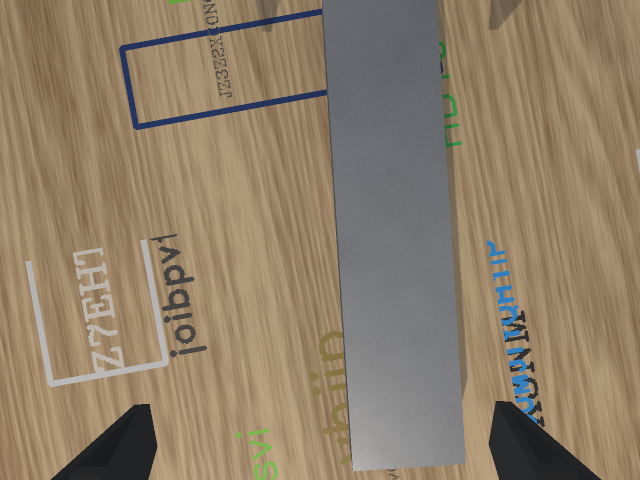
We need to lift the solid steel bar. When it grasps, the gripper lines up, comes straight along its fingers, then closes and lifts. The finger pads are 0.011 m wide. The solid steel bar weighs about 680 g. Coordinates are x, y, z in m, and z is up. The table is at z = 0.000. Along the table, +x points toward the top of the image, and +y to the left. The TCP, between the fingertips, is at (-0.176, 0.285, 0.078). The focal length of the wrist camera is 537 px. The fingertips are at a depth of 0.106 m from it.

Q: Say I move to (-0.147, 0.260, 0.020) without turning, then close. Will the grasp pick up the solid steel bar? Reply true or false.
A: false

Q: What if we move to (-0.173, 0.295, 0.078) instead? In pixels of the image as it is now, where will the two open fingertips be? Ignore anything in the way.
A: (107, 409) and (445, 407)

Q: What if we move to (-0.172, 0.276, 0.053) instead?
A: (225, 370) and (499, 368)

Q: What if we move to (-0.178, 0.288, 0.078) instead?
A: (140, 434) and (478, 431)

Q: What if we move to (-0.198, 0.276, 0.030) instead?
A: (239, 442) and (473, 440)

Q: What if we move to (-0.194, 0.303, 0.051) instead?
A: (115, 459) and (385, 457)

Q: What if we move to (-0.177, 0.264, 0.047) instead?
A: (274, 384) and (536, 382)
